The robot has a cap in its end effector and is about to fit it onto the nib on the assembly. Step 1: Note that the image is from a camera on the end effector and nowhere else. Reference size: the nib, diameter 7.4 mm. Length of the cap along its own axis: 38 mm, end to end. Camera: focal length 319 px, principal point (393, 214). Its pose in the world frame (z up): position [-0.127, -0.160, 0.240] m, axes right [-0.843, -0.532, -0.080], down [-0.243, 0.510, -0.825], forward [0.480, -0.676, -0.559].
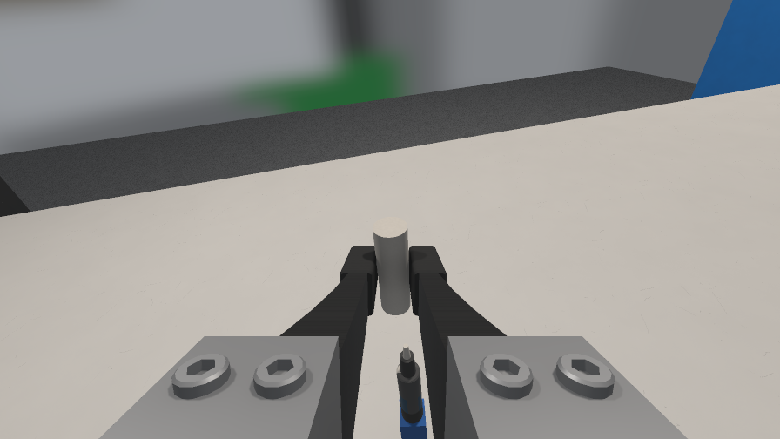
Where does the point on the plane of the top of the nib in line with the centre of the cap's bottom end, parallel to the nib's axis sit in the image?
(400, 344)
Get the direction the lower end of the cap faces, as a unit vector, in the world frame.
[0.02, 0.01, -1.00]
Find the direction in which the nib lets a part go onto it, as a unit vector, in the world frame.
[0.00, 0.00, -1.00]
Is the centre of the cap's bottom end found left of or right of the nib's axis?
Left
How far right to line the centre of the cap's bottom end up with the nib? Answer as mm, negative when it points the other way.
+2.3
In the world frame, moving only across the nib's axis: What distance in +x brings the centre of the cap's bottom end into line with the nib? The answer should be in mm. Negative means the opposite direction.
-2.3
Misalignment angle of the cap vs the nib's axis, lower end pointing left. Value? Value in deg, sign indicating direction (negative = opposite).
+1
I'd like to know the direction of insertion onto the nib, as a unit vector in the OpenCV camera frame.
[0.08, 0.83, 0.56]
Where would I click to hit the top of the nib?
(405, 345)
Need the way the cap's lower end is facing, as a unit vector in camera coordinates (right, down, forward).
[0.06, 0.83, 0.56]
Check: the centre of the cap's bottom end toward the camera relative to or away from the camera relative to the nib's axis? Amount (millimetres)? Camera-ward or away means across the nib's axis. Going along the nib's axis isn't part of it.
0.7 mm away
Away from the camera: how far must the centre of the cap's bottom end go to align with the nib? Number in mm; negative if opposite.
-0.7
